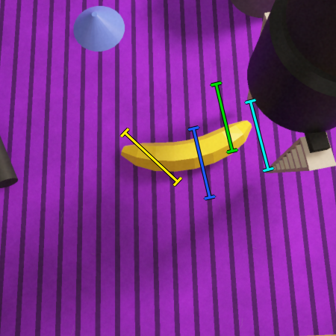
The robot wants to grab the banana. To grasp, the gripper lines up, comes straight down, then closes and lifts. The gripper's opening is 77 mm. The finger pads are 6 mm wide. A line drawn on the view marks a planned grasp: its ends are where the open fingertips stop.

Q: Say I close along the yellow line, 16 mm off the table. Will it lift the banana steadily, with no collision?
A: No.
